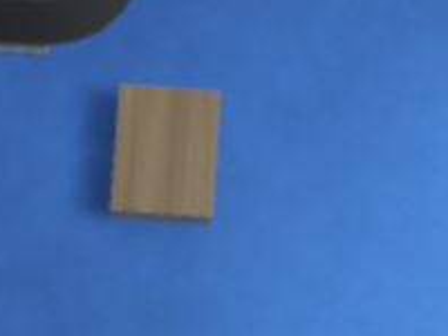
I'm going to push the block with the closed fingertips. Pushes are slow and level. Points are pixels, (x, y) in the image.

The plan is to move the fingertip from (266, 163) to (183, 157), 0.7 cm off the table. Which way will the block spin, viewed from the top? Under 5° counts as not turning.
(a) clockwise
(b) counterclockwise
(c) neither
c
